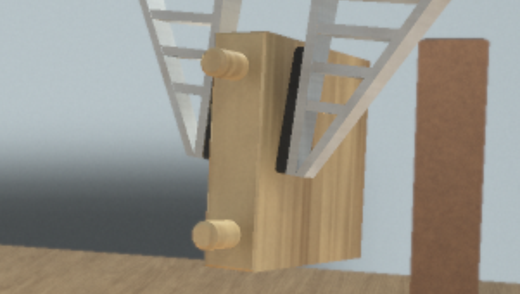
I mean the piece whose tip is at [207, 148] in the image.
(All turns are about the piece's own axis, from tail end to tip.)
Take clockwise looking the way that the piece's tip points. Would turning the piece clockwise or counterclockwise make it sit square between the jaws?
counterclockwise
